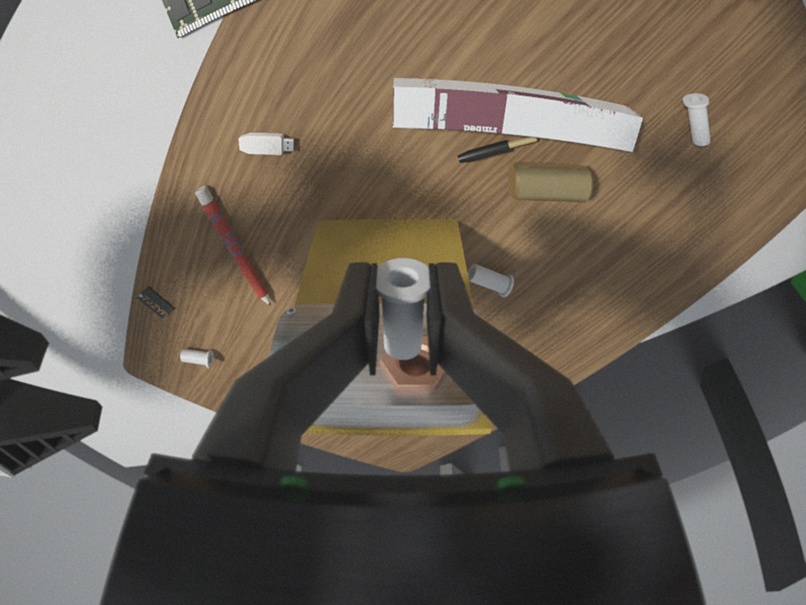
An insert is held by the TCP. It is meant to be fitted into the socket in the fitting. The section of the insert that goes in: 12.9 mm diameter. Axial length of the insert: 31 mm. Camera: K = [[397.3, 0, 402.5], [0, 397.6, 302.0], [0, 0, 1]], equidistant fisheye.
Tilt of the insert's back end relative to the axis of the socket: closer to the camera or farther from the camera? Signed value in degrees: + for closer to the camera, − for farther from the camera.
0

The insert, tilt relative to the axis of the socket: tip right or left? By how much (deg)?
0 degrees

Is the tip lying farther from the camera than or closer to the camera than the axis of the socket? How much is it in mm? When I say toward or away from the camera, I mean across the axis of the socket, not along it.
5.0 mm closer

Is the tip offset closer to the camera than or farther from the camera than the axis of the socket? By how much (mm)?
5.0 mm closer

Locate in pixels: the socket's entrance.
[415, 359]

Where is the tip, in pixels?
[403, 344]

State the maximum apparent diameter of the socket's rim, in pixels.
34

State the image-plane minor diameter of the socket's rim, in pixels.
27

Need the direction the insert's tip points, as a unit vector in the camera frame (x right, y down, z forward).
[0.00, 0.71, 0.71]

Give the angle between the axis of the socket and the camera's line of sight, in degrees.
37

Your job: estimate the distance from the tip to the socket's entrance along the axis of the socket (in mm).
15.0

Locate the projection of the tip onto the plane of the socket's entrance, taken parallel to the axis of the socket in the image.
[403, 369]
